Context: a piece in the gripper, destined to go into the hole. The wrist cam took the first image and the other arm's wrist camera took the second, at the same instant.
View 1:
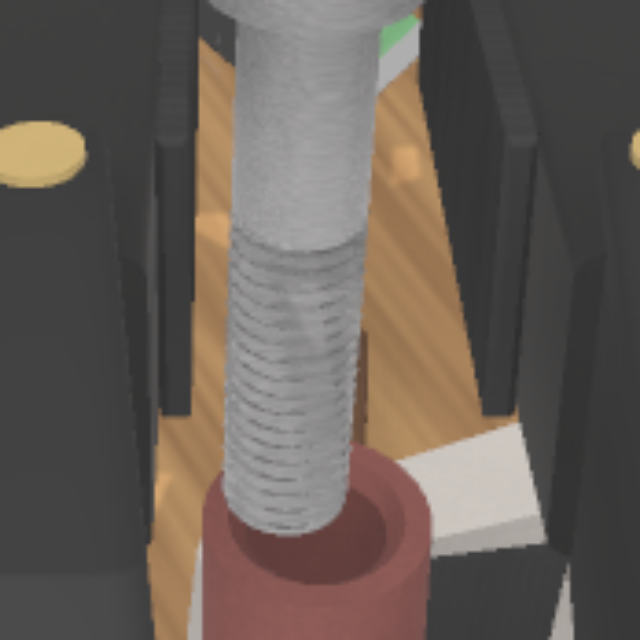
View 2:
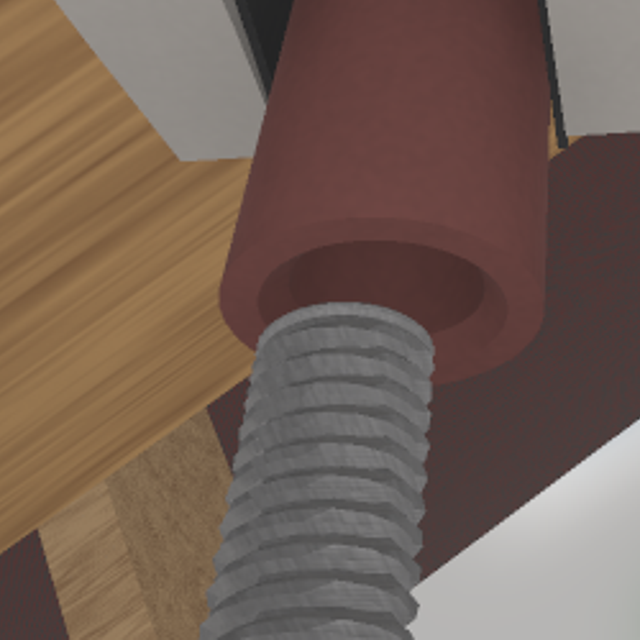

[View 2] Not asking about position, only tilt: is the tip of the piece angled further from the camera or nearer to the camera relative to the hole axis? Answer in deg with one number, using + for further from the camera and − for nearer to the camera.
1.3
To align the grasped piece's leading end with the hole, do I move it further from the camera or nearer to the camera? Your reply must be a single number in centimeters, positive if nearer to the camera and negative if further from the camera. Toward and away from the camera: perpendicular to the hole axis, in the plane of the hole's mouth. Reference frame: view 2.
0.25
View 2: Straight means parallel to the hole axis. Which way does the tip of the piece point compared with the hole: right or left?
Left
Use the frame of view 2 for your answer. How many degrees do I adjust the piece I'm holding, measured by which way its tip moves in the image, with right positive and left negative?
1.6°
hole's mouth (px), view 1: (316, 516)
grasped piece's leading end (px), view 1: (284, 490)
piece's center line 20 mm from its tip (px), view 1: (295, 286)
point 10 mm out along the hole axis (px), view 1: (320, 415)
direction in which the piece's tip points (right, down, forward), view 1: [-0.02, 0.89, 0.46]
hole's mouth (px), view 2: (384, 310)
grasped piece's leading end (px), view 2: (347, 346)
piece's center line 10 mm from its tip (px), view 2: (323, 528)
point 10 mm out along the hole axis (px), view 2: (359, 490)
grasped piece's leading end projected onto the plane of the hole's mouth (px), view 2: (349, 331)
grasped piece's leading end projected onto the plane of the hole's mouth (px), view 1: (284, 499)
